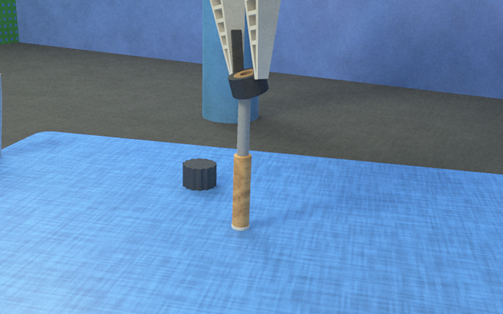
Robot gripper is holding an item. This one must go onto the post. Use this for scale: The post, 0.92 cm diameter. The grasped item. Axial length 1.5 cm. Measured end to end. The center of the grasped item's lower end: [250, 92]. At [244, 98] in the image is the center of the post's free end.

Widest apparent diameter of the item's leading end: 37 px
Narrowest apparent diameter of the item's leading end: 10 px
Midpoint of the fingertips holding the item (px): [248, 79]
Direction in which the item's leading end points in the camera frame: [0.23, 0.89, 0.38]
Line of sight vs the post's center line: 78 deg
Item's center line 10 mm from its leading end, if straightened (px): [251, 79]
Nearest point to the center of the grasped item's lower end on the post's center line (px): [244, 92]
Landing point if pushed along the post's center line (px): [250, 98]
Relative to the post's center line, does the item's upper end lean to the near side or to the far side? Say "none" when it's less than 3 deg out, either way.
Near side
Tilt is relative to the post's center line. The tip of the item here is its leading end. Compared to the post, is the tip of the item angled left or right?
Right.
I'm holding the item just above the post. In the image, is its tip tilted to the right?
Yes
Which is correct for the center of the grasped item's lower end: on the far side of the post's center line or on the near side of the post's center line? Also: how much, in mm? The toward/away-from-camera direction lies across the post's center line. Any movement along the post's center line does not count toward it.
Hard to tell from this view: somewhere between 10 mm to the near side and 5 mm to the far side. I'd look again from closer, or from another side.
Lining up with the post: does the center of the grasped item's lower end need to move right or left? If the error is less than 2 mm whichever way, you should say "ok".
Left
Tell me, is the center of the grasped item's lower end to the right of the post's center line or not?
Yes
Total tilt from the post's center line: 16 deg
